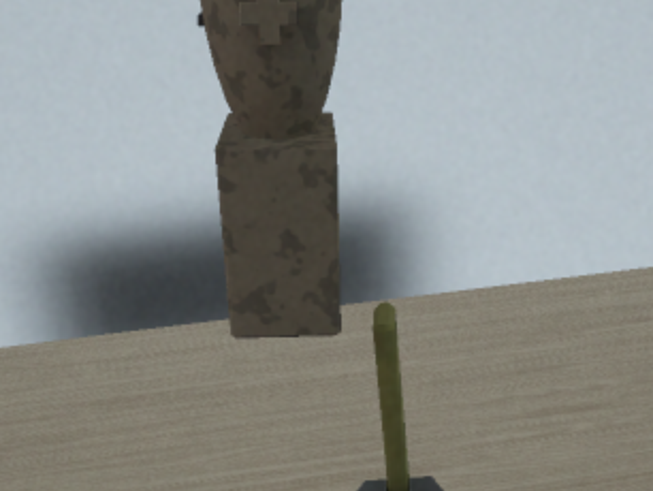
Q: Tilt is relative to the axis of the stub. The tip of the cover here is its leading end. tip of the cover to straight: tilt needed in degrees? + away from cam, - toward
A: -4.6°

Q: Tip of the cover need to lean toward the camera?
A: Yes

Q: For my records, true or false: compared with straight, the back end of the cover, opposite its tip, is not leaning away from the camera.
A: True

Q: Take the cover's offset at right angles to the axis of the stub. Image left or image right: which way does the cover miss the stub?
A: Image left

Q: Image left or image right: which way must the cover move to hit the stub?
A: Image right

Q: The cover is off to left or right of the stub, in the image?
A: Left

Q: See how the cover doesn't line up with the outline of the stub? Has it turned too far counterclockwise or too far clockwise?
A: counterclockwise

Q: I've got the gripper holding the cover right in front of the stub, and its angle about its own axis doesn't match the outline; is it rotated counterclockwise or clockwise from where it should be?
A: It's rotated 4.8° counterclockwise from where it should be.

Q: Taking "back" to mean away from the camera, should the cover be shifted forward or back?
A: back

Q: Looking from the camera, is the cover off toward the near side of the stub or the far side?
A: Near side

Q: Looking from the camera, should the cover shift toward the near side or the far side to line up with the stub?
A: Far side

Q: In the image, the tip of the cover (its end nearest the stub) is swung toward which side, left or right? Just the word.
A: left
